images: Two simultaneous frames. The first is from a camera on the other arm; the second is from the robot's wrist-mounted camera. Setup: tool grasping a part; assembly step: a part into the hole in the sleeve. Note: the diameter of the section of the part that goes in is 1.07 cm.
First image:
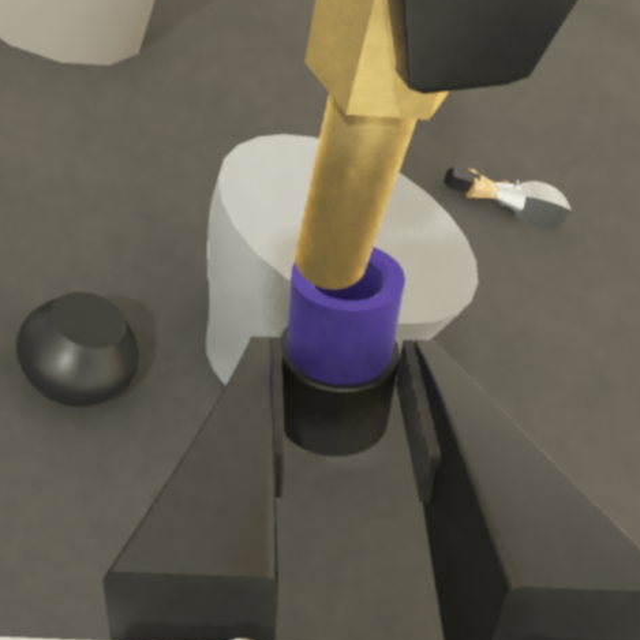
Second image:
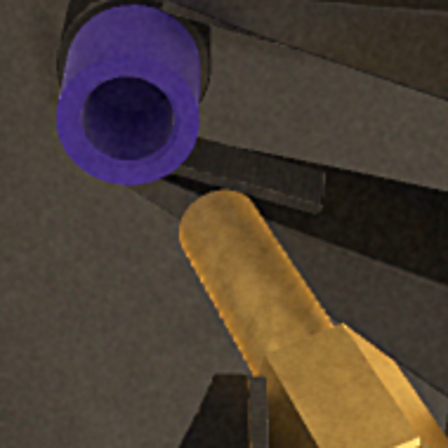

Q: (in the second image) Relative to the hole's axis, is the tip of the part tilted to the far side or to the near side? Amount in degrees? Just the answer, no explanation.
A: Far side, 1 degree
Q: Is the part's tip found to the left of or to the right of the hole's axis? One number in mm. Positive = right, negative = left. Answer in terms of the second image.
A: 12.8
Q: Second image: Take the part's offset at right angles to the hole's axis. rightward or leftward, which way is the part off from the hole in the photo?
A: rightward
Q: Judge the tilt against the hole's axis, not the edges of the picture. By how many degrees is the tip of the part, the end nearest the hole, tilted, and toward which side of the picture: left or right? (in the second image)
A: 17° to the left
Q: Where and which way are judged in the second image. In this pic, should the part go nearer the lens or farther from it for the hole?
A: Nearer
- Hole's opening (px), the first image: [347, 274]
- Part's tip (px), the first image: [330, 259]
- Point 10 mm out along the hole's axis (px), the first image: [353, 226]
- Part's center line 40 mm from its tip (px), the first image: [389, 45]
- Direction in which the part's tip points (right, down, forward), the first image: [-0.03, 0.51, 0.86]
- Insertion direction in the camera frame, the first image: [0.03, 0.74, 0.67]
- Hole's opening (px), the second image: [127, 121]
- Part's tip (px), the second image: [218, 226]
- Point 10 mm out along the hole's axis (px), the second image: [123, 156]
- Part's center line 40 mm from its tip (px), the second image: [327, 407]
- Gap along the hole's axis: 13.7 mm
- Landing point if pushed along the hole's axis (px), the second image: [218, 176]
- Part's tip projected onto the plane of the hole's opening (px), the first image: [323, 328]
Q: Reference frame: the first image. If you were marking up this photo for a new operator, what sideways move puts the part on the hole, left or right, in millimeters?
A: Right, 3.0 mm
